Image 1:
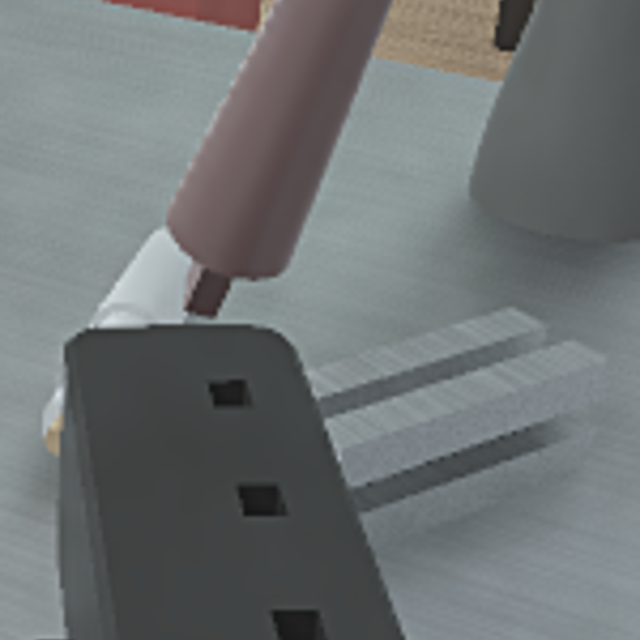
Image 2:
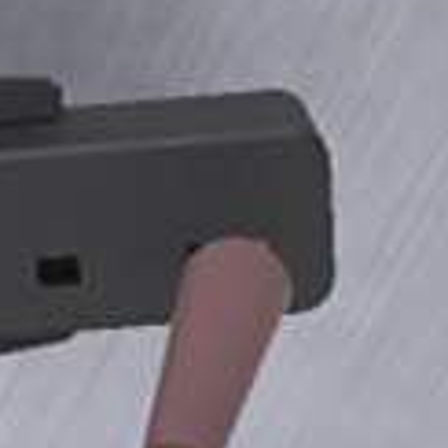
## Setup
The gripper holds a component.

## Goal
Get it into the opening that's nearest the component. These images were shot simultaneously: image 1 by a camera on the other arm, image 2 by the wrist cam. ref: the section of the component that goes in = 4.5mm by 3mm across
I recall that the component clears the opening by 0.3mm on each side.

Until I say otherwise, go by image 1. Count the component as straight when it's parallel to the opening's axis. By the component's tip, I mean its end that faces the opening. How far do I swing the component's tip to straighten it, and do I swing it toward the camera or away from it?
12°, toward the camera
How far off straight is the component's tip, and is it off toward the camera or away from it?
12°, away from the camera
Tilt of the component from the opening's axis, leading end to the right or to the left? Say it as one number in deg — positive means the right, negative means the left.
-16
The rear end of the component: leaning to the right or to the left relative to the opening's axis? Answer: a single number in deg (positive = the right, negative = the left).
16
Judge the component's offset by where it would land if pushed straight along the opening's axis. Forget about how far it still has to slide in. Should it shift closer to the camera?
Yes
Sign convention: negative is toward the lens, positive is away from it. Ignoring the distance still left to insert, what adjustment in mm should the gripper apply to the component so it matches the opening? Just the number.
-3.7
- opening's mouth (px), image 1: [230, 394]
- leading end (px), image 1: [199, 300]
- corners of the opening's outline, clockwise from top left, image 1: [207, 380], [245, 380], [254, 407], [214, 408]
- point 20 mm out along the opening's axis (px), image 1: [247, 190]
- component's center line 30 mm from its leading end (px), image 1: [324, 25]
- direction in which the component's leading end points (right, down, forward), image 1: [-0.25, 0.70, 0.67]
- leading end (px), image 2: [249, 249]
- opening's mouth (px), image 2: [210, 258]
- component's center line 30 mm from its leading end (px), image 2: [199, 399]
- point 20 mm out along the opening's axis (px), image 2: [219, 308]
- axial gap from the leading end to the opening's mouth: 7.4 mm
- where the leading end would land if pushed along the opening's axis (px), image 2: [244, 232]
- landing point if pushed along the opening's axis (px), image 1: [194, 372]
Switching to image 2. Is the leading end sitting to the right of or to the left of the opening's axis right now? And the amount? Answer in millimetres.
right, 4.6 mm
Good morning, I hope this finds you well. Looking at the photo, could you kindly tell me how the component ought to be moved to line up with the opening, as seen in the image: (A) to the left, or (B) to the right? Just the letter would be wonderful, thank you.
A
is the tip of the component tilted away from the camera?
no
